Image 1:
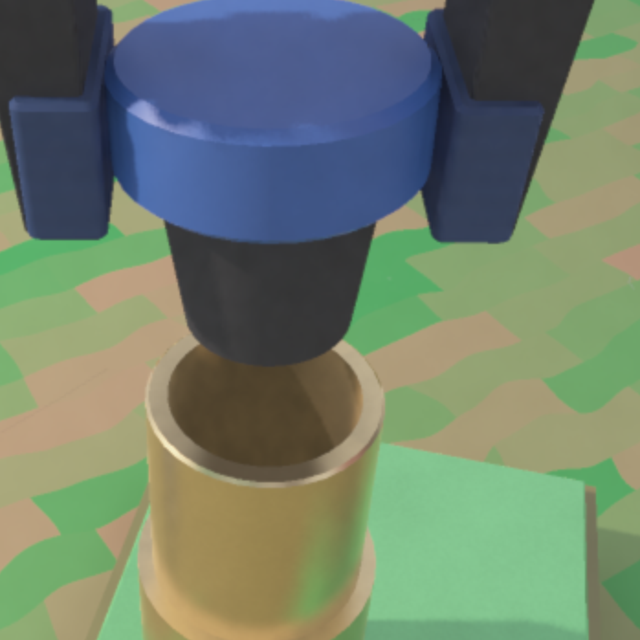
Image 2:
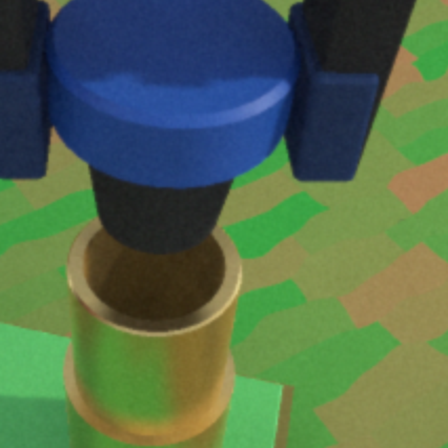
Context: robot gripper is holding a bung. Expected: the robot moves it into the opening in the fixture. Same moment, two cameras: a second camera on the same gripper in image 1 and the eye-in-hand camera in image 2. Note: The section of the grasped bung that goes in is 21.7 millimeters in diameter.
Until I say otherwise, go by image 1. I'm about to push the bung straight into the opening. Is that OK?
Yes. It's lined up and straight, so slide it straight in.
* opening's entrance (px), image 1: [265, 392]
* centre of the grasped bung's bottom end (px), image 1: [268, 311]
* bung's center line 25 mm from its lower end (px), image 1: [270, 99]
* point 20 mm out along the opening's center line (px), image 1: [272, 253]
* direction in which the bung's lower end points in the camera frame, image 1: [0.02, 0.79, 0.61]
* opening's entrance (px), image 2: [154, 262]
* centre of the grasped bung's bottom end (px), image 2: [157, 206]
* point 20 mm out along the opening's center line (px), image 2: [158, 168]
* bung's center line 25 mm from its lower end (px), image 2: [170, 68]
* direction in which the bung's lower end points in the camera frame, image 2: [-0.04, 0.67, 0.74]
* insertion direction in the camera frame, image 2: [-0.01, 0.69, 0.72]
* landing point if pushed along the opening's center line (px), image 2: [155, 261]
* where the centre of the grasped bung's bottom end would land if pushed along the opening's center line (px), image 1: [263, 393]
